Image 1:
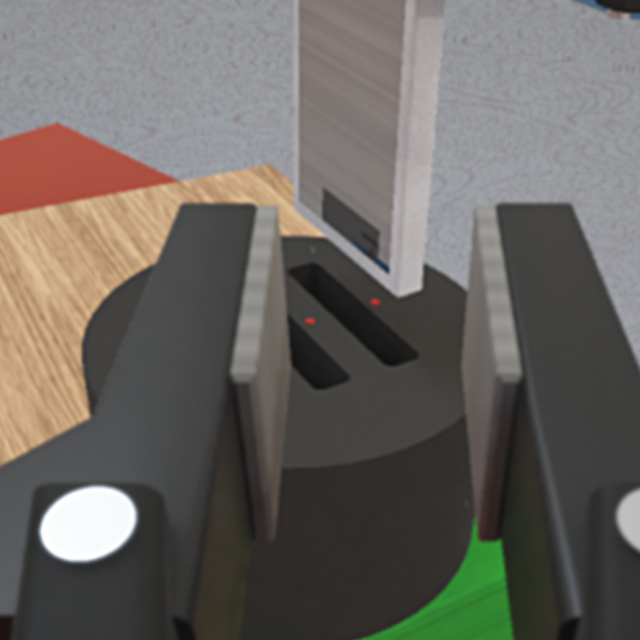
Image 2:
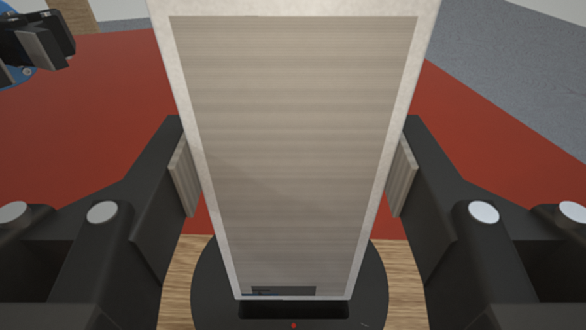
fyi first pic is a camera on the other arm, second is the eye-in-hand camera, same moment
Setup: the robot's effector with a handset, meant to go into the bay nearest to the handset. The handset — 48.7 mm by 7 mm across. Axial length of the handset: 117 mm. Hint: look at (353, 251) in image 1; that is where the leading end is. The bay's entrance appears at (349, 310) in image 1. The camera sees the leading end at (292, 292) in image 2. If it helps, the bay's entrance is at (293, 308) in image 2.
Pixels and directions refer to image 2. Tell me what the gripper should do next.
It's lined up and straight, so slide it straight in.
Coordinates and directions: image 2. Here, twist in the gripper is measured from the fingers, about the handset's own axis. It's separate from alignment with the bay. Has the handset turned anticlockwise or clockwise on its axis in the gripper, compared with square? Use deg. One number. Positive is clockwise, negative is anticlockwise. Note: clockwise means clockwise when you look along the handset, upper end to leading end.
0
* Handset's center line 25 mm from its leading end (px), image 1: (357, 153)
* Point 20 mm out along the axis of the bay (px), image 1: (351, 239)
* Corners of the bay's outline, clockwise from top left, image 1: (283, 269), (315, 261), (423, 357), (388, 368)
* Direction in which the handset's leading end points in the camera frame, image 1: [-0.05, 0.81, 0.58]
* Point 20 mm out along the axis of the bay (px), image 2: (293, 288)
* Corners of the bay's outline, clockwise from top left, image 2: (240, 297), (347, 297), (350, 319), (237, 319)
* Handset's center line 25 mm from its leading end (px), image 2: (292, 262)
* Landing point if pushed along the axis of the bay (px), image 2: (292, 309)
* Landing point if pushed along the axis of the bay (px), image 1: (351, 311)
